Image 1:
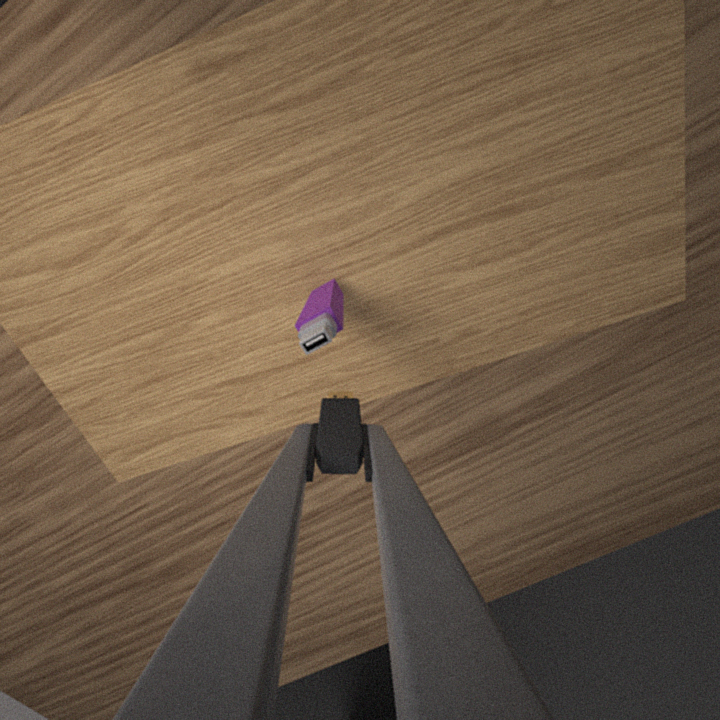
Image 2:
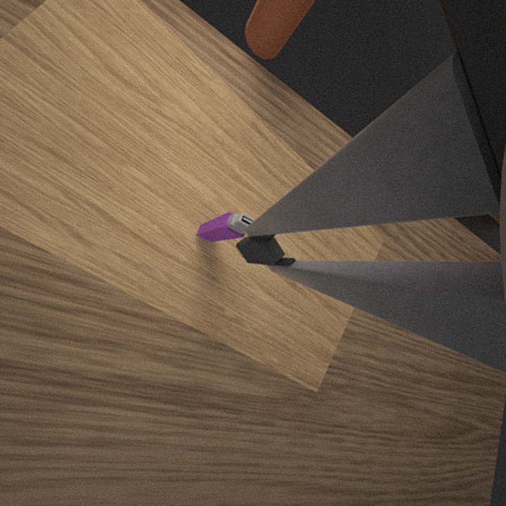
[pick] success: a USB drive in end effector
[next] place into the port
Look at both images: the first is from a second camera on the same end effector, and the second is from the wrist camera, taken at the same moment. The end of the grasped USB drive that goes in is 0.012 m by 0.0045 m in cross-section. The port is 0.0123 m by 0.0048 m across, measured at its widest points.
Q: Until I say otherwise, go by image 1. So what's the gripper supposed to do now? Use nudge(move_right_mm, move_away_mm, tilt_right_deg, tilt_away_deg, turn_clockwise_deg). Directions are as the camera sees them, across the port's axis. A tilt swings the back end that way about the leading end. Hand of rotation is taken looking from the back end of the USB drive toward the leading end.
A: nudge(-14.9, -22.2, 0, 0, -30)
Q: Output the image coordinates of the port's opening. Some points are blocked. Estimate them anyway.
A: (315,342)
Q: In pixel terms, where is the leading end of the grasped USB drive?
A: (340,395)
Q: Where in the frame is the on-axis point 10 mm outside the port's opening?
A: (313,349)
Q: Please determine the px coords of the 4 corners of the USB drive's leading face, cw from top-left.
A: (328,391), (352,391), (352,399), (328,399)
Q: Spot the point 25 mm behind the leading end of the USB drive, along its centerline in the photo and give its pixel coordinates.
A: (340,422)
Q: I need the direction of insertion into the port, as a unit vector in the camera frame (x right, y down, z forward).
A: [-0.02, -0.35, 0.94]
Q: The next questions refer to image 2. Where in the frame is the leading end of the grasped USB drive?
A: (240,250)
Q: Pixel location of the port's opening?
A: (248,221)
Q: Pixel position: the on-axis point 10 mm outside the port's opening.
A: (253,219)
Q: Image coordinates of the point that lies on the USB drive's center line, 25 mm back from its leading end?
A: (254,250)
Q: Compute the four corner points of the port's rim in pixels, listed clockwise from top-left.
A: (243,215), (255,222), (253,227), (240,220)
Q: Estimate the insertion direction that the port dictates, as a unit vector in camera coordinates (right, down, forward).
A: [-0.41, 0.02, 0.91]
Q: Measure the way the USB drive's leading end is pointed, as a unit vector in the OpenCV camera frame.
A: [-0.41, 0.02, 0.91]
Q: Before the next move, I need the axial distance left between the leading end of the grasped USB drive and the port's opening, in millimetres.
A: 10
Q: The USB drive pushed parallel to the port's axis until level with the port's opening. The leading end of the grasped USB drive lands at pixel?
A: (235,250)
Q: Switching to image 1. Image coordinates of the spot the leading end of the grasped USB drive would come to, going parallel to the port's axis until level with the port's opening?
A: (340,386)
